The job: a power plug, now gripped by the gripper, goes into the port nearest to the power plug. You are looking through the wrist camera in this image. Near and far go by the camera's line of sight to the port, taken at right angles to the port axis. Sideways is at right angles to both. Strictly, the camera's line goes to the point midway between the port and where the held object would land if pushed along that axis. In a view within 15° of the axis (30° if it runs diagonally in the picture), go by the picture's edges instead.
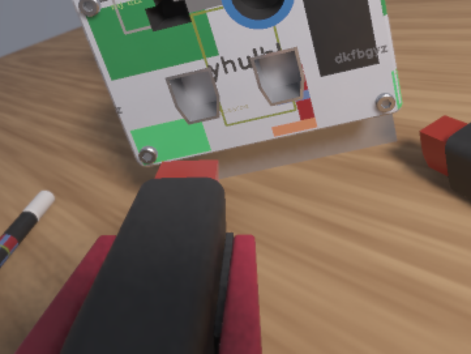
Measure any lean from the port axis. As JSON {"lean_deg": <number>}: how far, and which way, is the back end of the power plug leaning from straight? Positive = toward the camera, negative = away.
{"lean_deg": 7}

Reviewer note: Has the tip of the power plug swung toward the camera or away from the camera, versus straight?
The tip has swung 7° away from the camera.

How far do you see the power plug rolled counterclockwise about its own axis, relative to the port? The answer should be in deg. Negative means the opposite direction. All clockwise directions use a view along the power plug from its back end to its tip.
-14

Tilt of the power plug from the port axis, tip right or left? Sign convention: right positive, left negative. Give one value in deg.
0

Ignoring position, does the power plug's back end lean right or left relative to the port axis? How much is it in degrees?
0°

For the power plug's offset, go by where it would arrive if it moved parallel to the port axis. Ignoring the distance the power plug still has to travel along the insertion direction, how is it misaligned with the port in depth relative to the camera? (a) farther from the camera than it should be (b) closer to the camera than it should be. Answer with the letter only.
a

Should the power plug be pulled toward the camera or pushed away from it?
pulled

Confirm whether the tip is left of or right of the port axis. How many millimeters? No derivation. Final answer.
6.9 mm right

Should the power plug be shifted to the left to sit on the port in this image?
Yes

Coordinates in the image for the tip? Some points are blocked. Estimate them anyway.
[191, 190]

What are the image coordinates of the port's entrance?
[195, 97]

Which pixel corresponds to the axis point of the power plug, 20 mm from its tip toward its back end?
[175, 254]

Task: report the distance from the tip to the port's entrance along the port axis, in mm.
38.6

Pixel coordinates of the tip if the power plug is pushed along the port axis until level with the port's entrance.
[215, 109]

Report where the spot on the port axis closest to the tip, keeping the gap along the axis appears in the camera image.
[164, 174]

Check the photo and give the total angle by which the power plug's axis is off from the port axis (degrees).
7
